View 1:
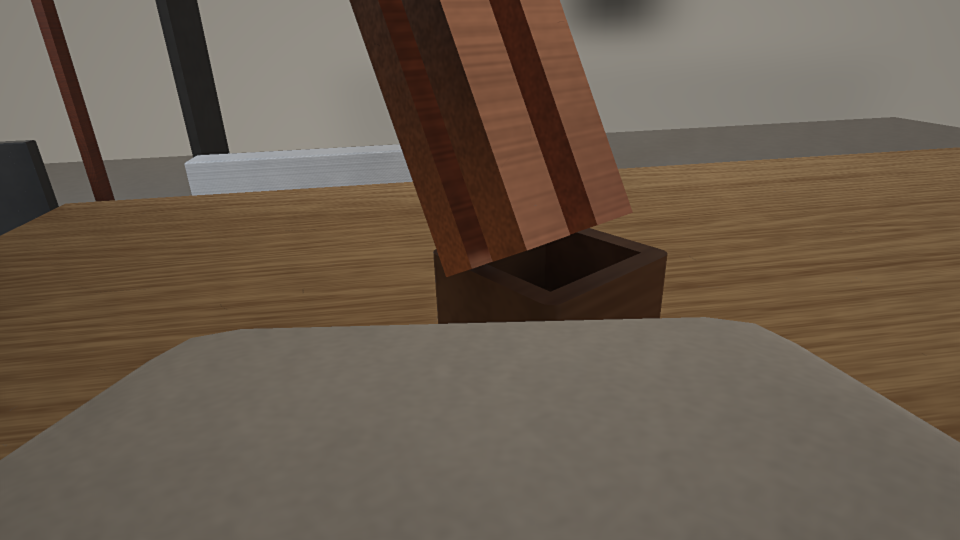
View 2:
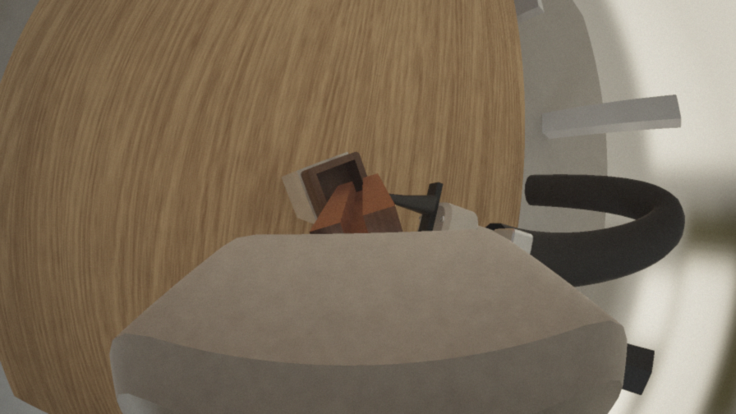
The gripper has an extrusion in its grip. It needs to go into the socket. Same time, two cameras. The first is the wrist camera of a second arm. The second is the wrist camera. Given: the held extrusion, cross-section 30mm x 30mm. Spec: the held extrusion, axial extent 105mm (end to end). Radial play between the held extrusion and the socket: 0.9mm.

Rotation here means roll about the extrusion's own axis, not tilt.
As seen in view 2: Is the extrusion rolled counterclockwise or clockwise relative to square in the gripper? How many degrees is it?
16° counterclockwise
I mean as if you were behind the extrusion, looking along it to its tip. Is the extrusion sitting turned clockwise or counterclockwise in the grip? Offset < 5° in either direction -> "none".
counterclockwise
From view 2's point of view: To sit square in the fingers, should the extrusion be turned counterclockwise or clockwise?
clockwise
